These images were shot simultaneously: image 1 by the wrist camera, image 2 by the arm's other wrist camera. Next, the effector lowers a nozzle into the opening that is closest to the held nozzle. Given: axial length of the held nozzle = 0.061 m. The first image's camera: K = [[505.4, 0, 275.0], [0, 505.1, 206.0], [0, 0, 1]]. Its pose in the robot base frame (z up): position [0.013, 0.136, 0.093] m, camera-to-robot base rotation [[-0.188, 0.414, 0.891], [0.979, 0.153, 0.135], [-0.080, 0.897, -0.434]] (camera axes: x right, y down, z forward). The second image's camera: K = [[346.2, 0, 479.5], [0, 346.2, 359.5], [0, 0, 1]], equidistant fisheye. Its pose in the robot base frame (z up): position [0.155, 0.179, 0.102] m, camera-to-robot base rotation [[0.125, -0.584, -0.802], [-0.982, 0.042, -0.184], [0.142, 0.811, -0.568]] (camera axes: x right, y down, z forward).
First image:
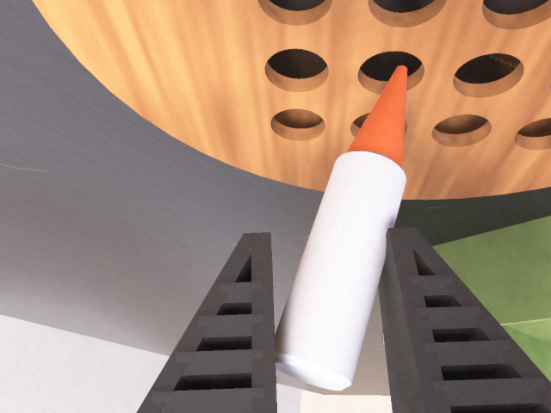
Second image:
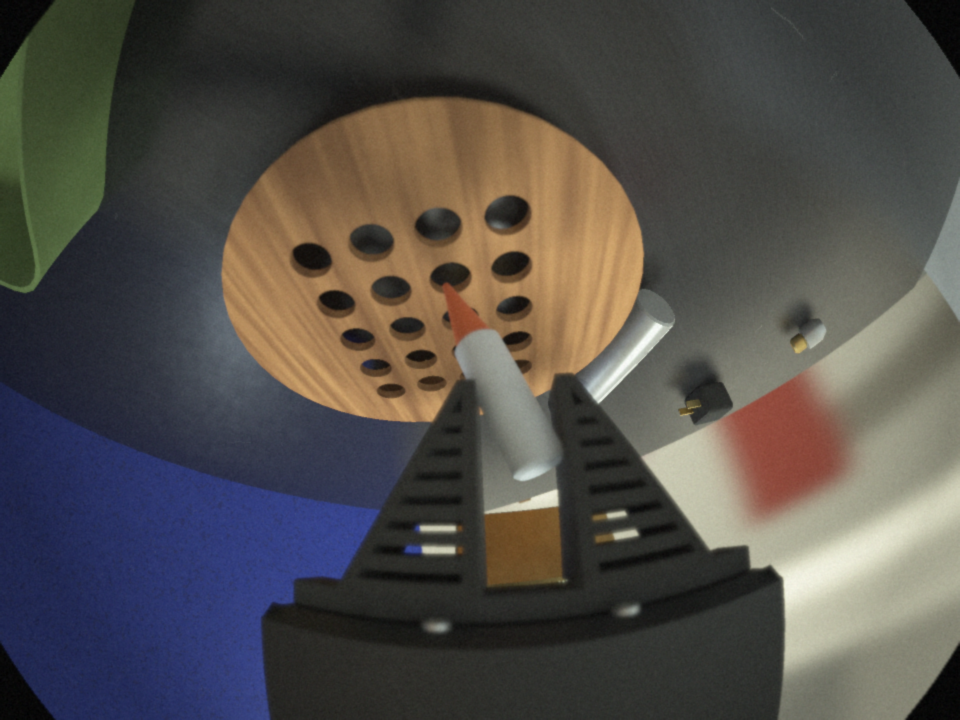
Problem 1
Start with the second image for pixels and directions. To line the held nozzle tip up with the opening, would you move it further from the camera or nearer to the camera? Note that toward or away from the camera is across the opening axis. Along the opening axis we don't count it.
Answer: nearer

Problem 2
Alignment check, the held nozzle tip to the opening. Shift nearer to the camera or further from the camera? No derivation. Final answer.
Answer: nearer

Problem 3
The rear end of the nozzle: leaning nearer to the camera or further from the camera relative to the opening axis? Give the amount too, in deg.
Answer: 0.7 deg further

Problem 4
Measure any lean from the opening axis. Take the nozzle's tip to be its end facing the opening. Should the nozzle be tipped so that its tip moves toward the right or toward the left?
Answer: Its tip should move toward the right.
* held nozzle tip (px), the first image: (401, 69)
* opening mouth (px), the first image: (390, 74)
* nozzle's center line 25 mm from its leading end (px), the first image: (369, 174)
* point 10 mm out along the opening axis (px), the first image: (391, 115)
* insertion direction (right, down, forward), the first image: [0.08, -0.90, 0.43]
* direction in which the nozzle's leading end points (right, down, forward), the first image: [0.33, -0.84, 0.43]
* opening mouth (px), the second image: (450, 278)
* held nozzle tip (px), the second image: (445, 285)
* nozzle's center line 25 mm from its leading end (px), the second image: (477, 346)
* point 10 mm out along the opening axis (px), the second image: (453, 302)
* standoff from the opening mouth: 0.4 mm
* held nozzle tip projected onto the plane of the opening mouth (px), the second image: (445, 284)
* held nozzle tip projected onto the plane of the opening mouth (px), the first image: (401, 67)
